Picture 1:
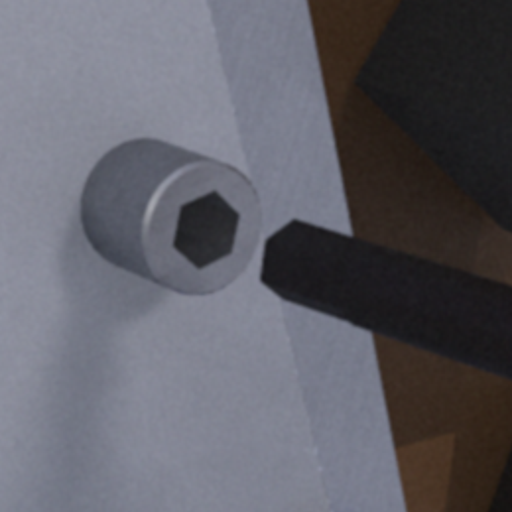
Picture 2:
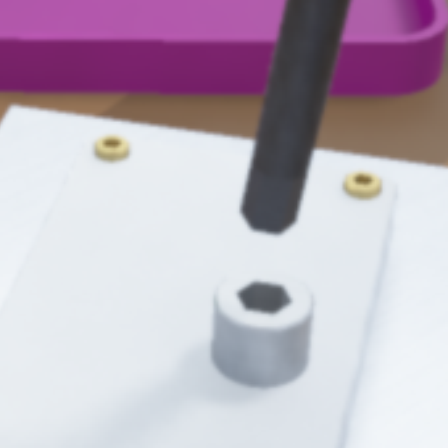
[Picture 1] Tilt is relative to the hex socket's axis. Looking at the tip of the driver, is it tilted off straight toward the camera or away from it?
Toward
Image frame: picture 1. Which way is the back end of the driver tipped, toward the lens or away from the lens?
Away from the lens
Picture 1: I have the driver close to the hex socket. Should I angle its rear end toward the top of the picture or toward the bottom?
Bottom
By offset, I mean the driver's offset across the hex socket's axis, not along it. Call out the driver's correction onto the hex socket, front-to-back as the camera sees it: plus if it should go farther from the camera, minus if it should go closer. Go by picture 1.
+0.9 mm
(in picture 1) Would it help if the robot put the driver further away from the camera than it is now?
Yes
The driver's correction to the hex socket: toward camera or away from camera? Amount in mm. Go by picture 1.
Away from camera, 0.9 mm.
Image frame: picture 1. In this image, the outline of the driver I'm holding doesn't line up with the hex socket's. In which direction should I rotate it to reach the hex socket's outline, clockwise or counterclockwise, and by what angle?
Clockwise, 5°.
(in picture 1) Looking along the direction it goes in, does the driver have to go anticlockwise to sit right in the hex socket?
No
